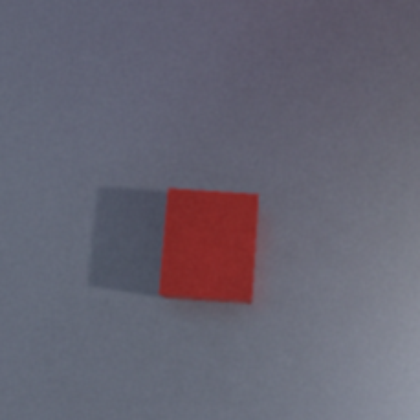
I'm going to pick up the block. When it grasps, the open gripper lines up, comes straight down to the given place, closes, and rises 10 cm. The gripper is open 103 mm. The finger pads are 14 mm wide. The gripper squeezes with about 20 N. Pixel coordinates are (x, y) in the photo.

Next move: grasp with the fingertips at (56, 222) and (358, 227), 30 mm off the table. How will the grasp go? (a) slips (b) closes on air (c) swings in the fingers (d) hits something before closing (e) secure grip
b
